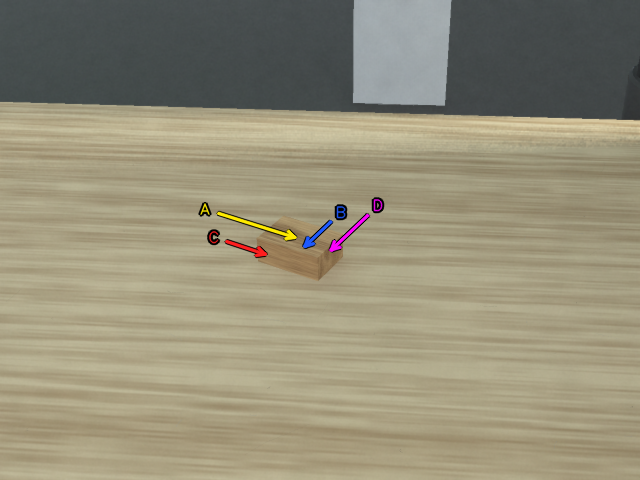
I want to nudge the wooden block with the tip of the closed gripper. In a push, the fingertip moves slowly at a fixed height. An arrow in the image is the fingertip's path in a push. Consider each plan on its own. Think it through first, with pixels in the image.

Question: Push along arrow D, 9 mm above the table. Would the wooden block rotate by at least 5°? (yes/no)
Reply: Center of mass: (300, 247)
Path: (367, 215) to (331, 249)
Looking along the push, its line passes 19 mm left of the center of mass.
Pushing on the left turns it clockwise.
Answer: yes

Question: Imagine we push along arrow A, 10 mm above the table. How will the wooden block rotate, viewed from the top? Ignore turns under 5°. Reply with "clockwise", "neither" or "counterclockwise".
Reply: Center of mass: (300, 247)
Path: (218, 213) to (294, 237)
Looking along the push, its line passes 7 mm left of the center of mass.
Pushing on the left turns it clockwise.
Answer: clockwise
